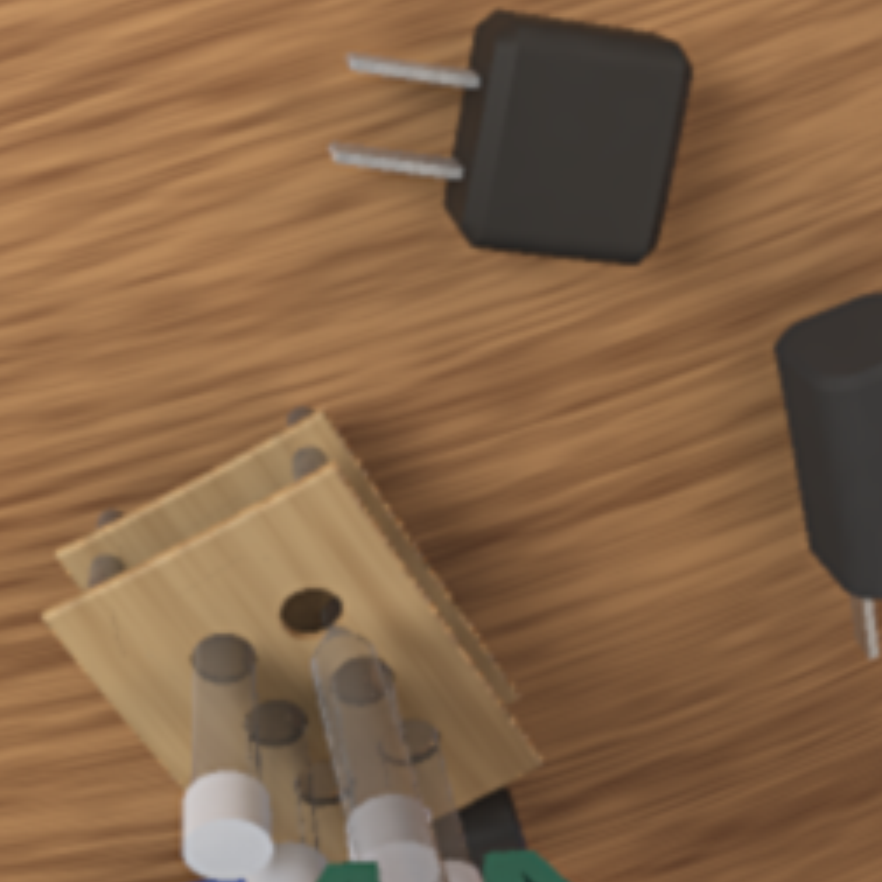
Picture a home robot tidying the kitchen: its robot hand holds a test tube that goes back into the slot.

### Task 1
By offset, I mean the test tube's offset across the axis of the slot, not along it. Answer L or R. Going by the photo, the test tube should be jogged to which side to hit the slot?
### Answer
L
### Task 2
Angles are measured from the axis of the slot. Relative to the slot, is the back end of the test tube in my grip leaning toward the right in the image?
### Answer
Yes
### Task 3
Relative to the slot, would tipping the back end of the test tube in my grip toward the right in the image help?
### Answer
No
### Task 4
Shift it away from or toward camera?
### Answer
Away
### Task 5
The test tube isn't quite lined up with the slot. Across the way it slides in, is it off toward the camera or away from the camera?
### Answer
toward
